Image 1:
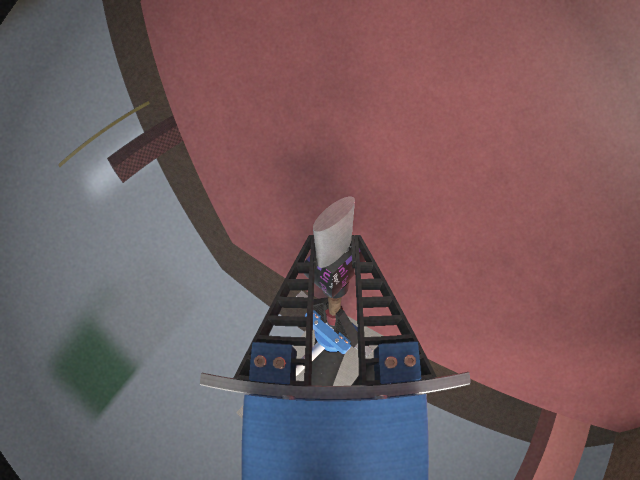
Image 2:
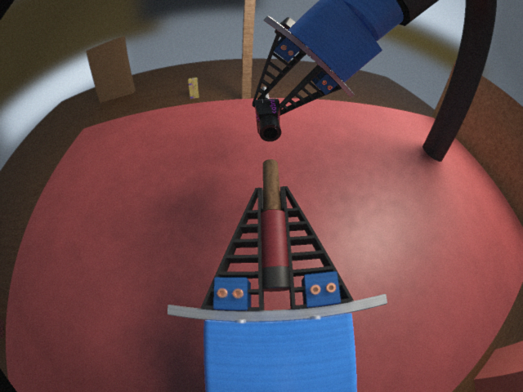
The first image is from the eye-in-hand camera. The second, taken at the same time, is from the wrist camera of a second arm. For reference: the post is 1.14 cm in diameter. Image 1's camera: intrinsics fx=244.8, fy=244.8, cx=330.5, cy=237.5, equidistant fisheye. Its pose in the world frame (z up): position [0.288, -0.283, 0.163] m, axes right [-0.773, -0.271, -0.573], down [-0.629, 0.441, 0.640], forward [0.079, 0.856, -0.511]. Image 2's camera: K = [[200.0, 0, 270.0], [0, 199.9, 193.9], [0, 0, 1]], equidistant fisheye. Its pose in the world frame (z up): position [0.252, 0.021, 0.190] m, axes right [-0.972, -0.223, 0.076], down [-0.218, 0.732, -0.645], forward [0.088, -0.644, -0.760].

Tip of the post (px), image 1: (334, 297)
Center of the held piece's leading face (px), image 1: (335, 285)
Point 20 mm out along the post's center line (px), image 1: (335, 288)
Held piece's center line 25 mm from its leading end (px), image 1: (335, 269)
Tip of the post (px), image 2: (270, 162)
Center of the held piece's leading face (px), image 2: (270, 133)
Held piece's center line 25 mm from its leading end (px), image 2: (268, 118)
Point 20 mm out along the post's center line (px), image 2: (269, 144)
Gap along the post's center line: 33 mm
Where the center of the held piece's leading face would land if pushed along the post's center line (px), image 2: (272, 160)
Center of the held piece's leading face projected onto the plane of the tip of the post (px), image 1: (334, 299)
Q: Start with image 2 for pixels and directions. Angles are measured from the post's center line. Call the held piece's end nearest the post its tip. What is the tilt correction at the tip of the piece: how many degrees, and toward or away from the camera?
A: 3° away from the camera
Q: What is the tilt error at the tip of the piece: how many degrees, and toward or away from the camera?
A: 3° toward the camera
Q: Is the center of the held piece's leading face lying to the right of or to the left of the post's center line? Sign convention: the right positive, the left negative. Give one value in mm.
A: +2
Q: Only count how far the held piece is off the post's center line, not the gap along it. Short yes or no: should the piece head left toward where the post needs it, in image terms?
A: Yes
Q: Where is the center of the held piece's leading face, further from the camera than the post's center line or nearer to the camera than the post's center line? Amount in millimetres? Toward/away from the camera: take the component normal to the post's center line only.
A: Nearer, 2 mm
